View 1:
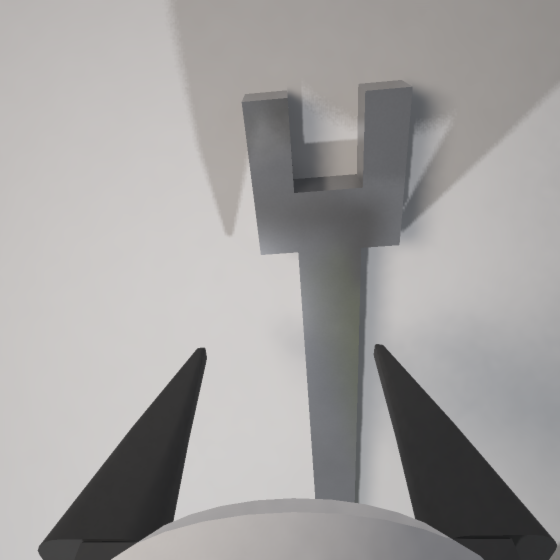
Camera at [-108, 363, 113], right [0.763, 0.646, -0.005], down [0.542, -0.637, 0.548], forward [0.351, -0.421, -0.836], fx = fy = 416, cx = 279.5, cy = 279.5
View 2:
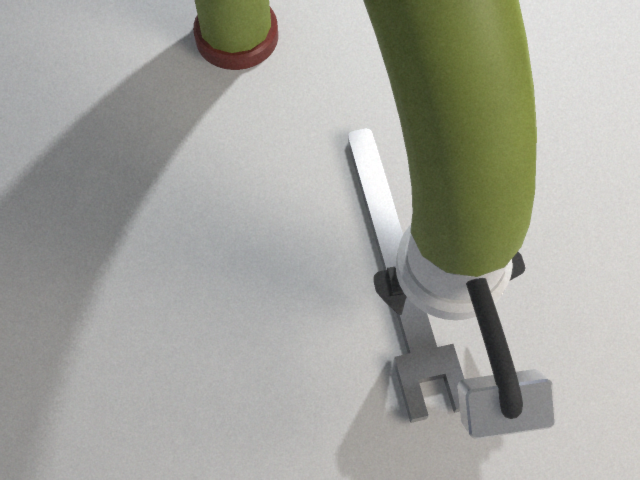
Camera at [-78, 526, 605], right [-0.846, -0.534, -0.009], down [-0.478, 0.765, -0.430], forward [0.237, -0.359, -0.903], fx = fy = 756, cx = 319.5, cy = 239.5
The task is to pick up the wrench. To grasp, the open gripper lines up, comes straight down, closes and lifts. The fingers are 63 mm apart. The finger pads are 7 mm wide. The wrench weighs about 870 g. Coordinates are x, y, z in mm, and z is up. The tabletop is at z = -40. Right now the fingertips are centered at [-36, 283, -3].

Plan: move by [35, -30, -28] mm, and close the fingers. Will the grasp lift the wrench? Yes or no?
Yes

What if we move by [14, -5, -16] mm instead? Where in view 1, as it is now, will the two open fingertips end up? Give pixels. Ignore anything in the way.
[232, 350] and [381, 347]
